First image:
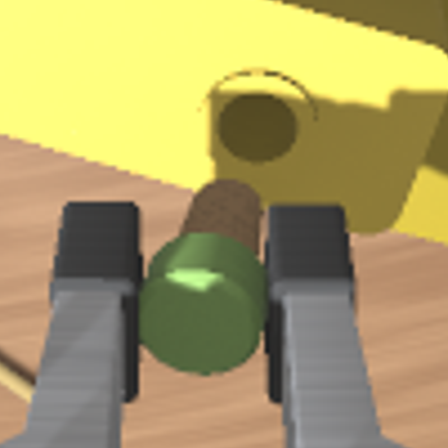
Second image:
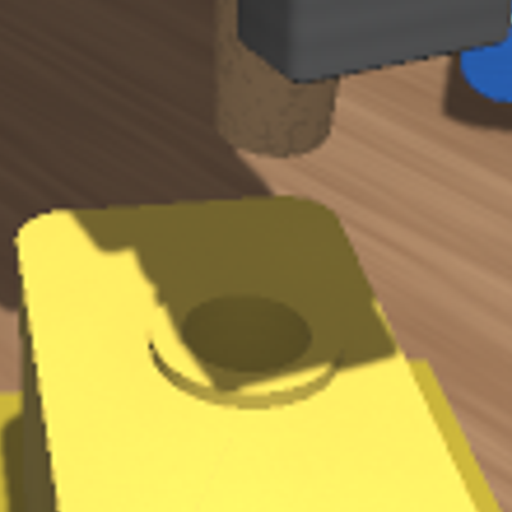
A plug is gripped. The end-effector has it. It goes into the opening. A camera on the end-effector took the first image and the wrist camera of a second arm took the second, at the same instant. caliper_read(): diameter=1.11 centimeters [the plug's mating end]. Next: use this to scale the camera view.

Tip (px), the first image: (227,209)
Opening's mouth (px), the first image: (257,127)
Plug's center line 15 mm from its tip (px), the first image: (212,269)
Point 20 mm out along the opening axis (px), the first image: (251,196)
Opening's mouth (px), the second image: (246,332)
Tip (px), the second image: (272,124)
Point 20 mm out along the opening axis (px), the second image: (255,147)
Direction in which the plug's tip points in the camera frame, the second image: [0.00, 0.84, 0.54]
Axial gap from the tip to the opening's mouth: 24.0 mm
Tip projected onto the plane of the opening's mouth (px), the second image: (260,351)
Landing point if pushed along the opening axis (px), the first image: (236,126)
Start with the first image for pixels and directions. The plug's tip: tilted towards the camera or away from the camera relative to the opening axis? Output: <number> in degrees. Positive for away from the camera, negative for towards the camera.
0
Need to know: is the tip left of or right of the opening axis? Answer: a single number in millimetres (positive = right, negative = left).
-3.1
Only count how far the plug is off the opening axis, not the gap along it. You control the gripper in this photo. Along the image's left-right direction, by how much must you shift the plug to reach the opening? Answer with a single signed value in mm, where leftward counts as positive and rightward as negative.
-3.1 mm
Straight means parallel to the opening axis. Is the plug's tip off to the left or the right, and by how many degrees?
The right, 4°
